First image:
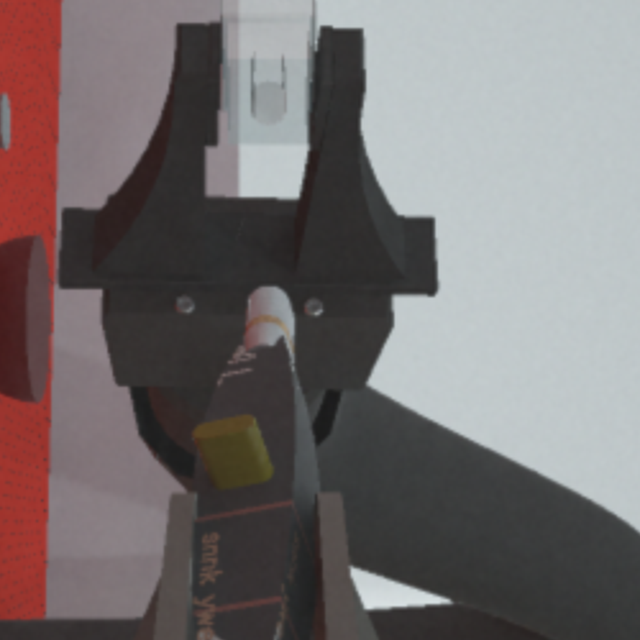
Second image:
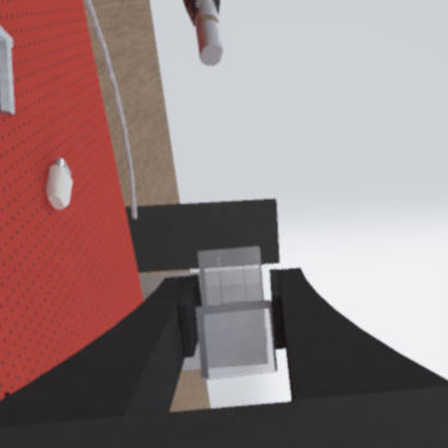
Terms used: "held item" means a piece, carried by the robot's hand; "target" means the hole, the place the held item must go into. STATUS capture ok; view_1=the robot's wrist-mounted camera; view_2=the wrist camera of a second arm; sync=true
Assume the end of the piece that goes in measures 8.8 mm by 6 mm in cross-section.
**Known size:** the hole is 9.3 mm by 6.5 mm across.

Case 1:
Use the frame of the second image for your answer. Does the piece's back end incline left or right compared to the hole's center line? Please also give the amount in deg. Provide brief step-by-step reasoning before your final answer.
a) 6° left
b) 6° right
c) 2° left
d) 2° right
Tip at (211, 55)
10 mm back along its center line: (207, 27)
If it were straight, that would be at (208, 22)
The difference has a component of 1.5 px left
At about 3.56 px/mm, that's 1.5 / 3.56 = 0.4 mm
Its back end leans asin(0.4 / 10) = 2° that way, so its tip points right
Answer: c
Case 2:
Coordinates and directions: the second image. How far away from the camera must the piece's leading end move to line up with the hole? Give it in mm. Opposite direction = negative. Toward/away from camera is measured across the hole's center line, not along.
+0.2
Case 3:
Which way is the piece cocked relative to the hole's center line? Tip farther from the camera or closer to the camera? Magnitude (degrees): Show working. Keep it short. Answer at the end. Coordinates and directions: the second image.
Tip at (211, 55)
10 mm back along its center line: (207, 27)
If it were straight, that would be at (208, 22)
The difference has a component of 3.9 px farther from the camera
At about 2.22 px/mm, that's 3.9 / 2.22 = 1.8 mm
Its back end leans asin(1.8 / 10) = 10° that way, so its tip points closer to the camera
Answer: Closer, 10°
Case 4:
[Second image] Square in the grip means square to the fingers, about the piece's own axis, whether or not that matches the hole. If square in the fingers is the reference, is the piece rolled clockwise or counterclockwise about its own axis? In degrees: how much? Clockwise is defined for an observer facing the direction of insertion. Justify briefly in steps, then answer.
Across its tip, its midline runs from (201, 54) to (221, 56)
Square in the fingers, that would run from (201, 56) to (221, 54)
So it's rolled about 16° counterclockwise
Answer: Counterclockwise, 16°
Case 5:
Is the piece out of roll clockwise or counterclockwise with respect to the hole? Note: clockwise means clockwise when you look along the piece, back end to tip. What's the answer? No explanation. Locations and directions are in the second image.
Counterclockwise
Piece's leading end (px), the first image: (271, 310)
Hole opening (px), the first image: (268, 103)
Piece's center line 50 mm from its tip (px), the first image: (255, 547)
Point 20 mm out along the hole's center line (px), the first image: (269, 164)
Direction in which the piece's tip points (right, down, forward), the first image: [0.05, -0.56, 0.83]
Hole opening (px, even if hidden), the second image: (230, 256)
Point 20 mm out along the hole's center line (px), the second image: (223, 184)
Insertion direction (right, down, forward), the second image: [0.11, 0.99, -0.13]
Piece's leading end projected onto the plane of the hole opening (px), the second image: (230, 256)
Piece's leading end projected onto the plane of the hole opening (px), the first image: (268, 104)
